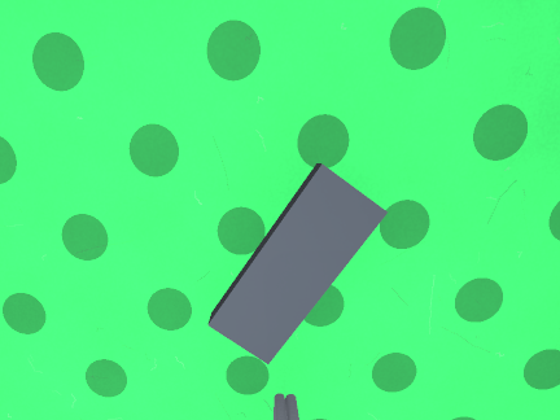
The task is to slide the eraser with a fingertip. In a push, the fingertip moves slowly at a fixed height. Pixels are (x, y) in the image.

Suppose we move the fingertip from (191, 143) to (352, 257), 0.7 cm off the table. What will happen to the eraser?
It slides, and turns clockwise by about 50° (seen from above).
